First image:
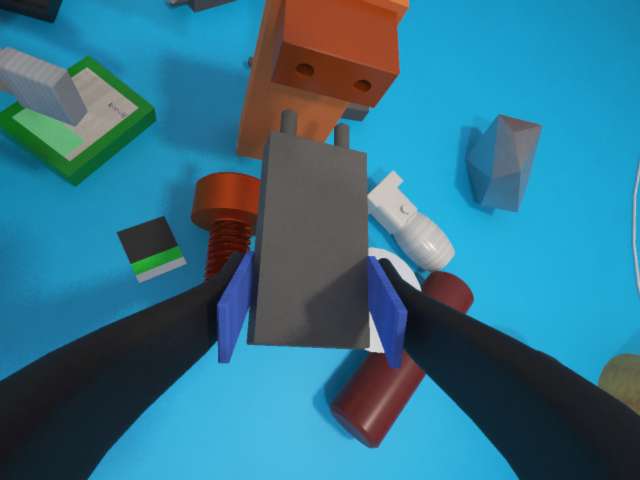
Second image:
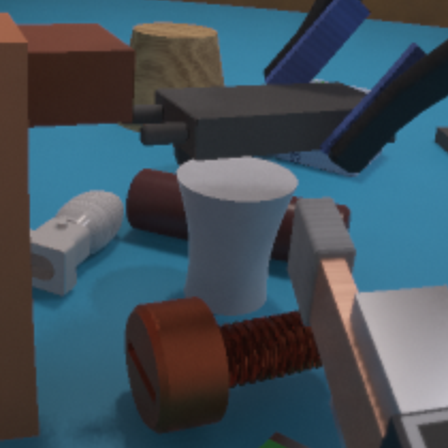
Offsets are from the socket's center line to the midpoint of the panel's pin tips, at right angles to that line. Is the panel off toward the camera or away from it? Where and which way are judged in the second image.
away

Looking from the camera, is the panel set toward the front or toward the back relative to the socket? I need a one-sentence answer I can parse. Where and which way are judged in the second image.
It is set toward the back.

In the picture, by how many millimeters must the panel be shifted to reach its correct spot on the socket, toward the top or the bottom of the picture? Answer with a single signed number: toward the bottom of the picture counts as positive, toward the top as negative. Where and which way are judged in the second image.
-15.0 mm

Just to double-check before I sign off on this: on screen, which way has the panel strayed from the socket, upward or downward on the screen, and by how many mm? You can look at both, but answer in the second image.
Downward, 15.0 mm

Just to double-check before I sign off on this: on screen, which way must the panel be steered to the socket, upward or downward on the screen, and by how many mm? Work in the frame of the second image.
Upward, 15.0 mm
